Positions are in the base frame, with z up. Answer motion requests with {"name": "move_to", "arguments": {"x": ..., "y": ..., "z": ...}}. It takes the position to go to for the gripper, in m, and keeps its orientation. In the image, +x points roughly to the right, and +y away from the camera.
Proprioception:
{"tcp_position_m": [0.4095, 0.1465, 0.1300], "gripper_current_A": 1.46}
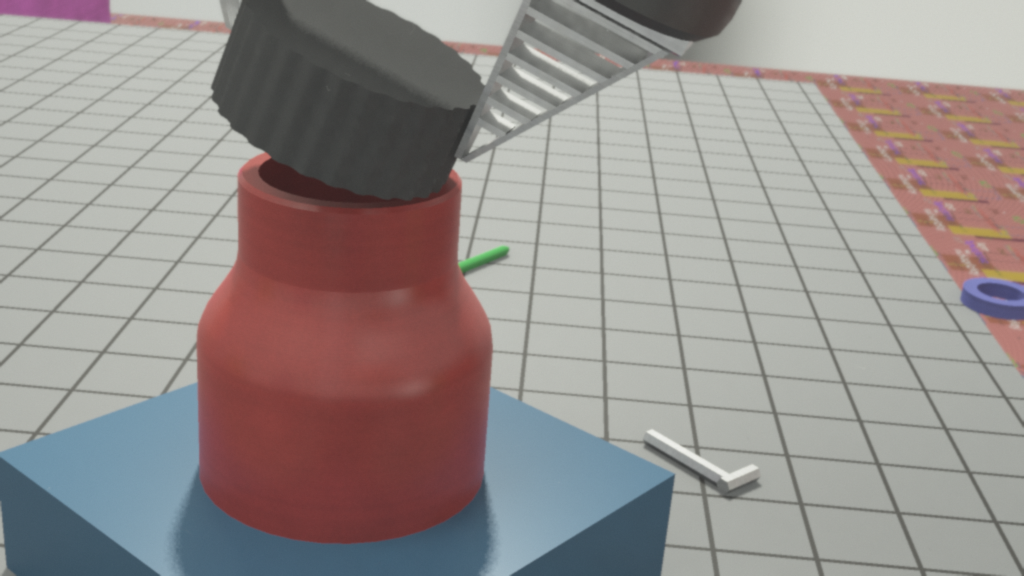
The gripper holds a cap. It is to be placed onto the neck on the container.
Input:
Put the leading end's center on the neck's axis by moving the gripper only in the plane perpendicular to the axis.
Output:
{"name": "move_to", "arguments": {"x": 0.4137, "y": 0.1488, "z": 0.1300}}
